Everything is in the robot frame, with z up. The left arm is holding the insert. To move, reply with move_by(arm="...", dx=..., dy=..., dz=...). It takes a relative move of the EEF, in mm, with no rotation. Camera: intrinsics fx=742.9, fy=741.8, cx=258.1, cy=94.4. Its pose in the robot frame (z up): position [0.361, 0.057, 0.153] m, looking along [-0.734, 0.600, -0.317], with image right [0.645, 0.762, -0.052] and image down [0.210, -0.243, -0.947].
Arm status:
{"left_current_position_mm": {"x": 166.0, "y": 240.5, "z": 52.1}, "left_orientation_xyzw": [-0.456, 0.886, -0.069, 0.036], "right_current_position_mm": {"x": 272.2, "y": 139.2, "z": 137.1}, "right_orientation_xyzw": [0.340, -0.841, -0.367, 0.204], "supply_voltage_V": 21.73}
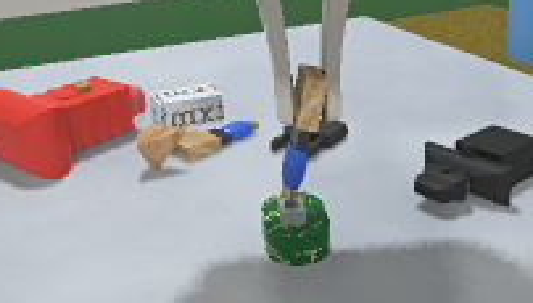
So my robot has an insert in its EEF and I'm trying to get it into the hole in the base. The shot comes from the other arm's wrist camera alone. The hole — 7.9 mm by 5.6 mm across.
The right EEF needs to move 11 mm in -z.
move_by(arm="right", dx=0.0, dy=0.0, dz=-11.0)
